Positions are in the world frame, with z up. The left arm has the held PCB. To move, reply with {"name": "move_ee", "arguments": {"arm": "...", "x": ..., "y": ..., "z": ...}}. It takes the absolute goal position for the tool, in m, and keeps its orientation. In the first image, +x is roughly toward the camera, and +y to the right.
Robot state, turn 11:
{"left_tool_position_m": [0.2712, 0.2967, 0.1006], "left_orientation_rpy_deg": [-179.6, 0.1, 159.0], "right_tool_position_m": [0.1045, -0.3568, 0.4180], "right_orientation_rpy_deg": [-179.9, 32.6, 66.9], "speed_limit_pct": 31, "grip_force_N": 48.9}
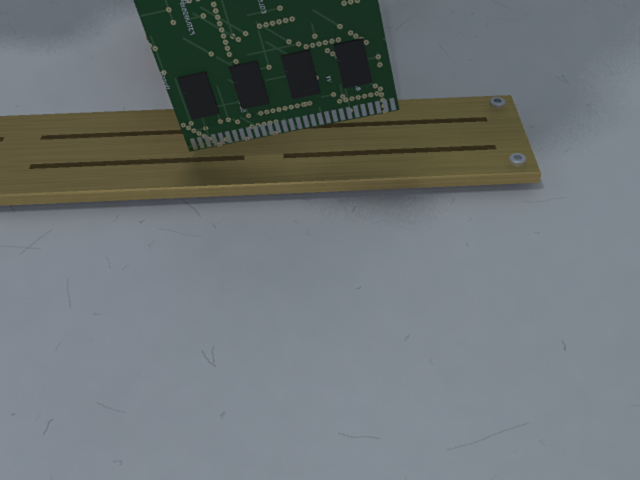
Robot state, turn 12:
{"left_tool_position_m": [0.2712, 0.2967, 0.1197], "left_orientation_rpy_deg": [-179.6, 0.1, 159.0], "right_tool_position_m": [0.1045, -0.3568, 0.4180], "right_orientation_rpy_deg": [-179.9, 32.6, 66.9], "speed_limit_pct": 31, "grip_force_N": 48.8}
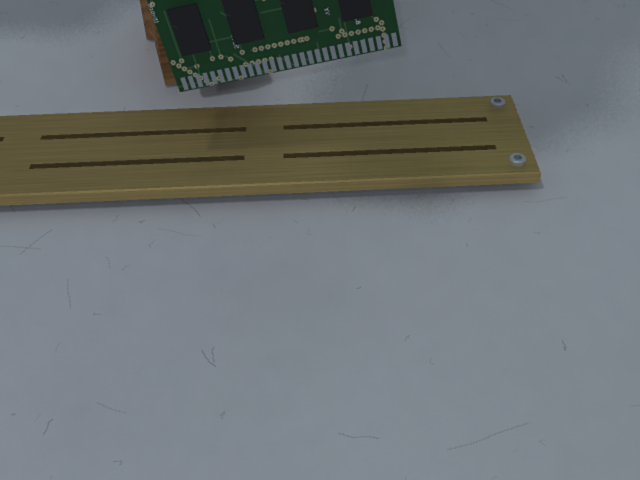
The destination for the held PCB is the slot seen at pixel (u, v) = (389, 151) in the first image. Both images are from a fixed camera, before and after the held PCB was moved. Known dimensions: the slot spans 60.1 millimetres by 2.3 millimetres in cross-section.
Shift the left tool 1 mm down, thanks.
{"name": "move_ee", "arguments": {"arm": "left", "x": 0.2712, "y": 0.2967, "z": 0.1187}}
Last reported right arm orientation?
[-179.9, 32.6, 66.9]
